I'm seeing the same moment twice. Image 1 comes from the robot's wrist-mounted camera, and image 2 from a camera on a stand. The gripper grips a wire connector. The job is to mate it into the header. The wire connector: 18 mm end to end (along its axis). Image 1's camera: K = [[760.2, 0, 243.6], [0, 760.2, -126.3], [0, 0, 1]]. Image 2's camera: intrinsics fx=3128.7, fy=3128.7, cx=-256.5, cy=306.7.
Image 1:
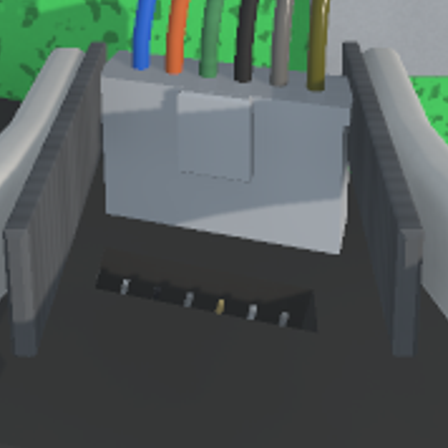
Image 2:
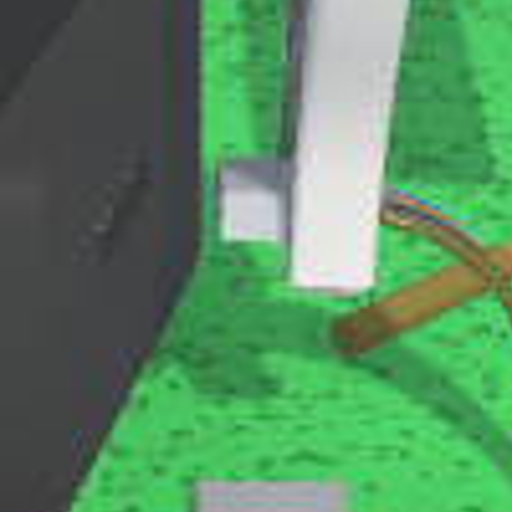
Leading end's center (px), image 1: (226, 217)
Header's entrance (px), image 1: (208, 289)
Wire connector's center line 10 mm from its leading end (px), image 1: (225, 142)
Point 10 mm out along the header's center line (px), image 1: (226, 224)
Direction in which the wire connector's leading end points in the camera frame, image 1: [0.00, 0.98, 0.21]
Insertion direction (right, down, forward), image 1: [-0.23, 0.94, 0.25]
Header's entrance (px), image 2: (125, 207)
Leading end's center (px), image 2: (218, 196)
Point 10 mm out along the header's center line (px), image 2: (195, 213)
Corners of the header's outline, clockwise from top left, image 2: (149, 145), (149, 188), (101, 272), (100, 227)
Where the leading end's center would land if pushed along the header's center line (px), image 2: (126, 188)
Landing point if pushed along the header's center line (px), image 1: (202, 304)

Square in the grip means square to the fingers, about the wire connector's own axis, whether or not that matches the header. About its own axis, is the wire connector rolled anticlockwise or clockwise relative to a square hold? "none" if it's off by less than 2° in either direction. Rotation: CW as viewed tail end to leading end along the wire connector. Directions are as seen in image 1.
Clockwise

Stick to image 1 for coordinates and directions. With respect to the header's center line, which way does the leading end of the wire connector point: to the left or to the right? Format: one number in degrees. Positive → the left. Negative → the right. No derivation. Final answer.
-14

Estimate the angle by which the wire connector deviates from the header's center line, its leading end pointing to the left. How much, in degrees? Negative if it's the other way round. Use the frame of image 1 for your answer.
-14

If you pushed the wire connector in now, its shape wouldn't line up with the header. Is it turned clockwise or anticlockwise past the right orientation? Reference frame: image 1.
It's turned clockwise past it.

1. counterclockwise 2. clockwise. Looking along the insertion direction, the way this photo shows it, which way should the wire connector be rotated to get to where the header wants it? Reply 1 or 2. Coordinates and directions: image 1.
1

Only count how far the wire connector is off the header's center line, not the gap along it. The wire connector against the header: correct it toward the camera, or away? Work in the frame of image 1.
away

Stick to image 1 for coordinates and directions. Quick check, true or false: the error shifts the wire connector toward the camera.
True

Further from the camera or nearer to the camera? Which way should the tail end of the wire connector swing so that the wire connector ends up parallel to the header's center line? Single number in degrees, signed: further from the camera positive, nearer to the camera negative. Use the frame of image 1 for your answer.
-1
